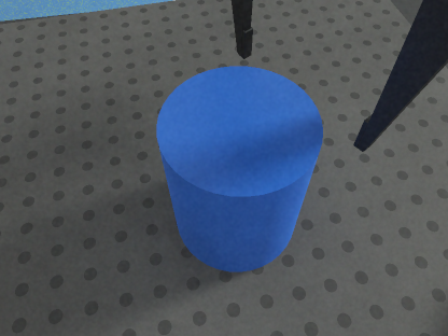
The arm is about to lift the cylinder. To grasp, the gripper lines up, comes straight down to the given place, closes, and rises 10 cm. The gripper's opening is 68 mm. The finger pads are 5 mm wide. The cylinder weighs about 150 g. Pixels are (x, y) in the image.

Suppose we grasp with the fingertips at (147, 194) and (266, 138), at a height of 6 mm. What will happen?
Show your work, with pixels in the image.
Way in: clear.
The fingers overlap it by 62 mm from their tips.
They only catch its edge, so the first finger pushes it aside.
Answer: A finger catches its edge, and pushes it aside.
